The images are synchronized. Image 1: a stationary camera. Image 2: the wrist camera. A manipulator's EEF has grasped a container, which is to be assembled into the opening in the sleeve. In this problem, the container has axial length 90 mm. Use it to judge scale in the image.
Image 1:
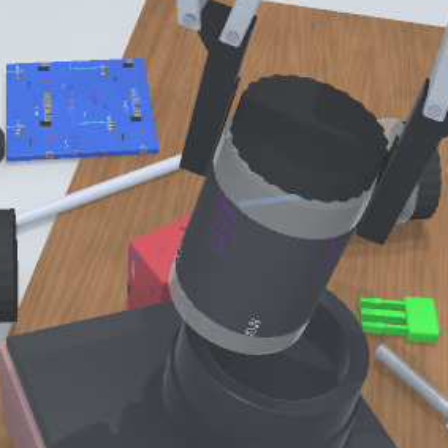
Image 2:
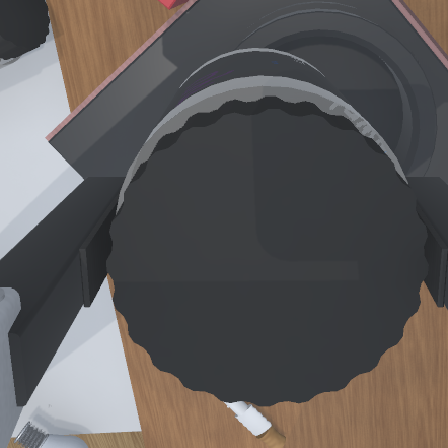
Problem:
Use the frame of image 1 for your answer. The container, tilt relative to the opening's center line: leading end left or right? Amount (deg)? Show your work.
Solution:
Leading end at (237, 298)
50 mm back along its center line: (277, 206)
If it were straight, that would be at (265, 202)
The difference has a component of 12.6 px right
At about 2.8 px/mm, that's 12.6 / 2.8 = 4.5 mm
Its rear end leans asin(4.5 / 50) = 5° that way, so its leading end points left
Answer: 5 degrees left

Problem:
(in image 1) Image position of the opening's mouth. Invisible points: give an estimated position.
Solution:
(277, 333)

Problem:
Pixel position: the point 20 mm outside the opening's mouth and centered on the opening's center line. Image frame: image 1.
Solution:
(289, 298)

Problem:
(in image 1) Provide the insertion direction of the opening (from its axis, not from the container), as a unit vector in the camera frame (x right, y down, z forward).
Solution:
[-0.18, 0.83, 0.53]

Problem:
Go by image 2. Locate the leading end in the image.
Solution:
(257, 141)

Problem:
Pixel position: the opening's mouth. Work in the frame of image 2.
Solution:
(319, 131)

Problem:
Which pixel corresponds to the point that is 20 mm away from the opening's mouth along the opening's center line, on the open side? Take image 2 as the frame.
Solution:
(320, 146)

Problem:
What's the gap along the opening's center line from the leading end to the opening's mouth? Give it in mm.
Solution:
11.4 mm

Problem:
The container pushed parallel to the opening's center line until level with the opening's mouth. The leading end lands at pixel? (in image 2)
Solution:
(259, 132)

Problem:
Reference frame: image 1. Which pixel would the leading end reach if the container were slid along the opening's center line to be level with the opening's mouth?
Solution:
(230, 318)
